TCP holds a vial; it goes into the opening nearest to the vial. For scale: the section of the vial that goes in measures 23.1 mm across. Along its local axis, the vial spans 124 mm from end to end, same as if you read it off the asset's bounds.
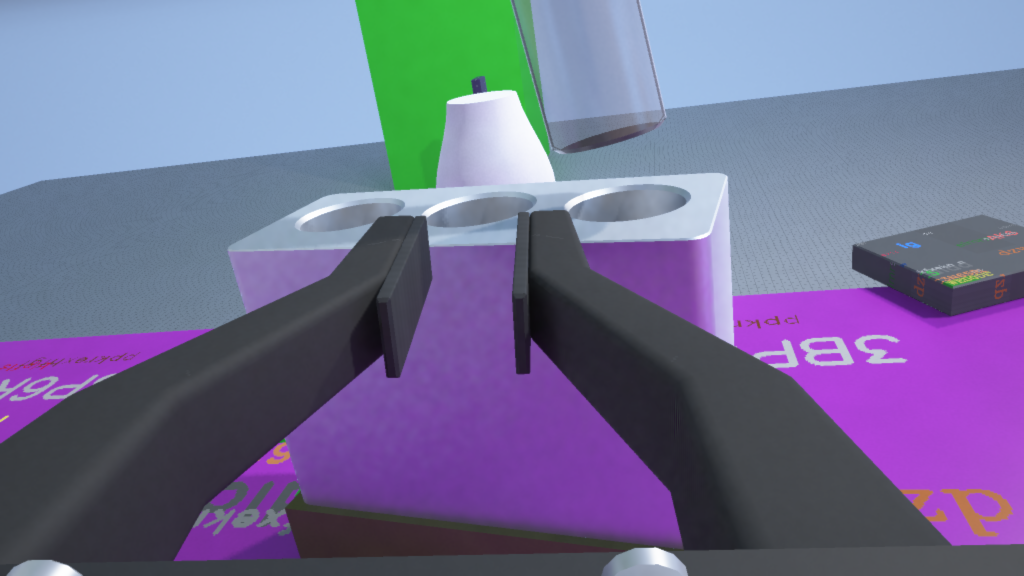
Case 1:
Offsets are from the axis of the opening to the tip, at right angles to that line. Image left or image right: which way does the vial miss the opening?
Image left
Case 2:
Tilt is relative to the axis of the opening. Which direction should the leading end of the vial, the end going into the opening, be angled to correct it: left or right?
left
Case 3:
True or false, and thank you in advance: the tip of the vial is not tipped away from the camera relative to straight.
True
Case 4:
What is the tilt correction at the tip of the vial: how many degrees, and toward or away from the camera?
4° away from the camera
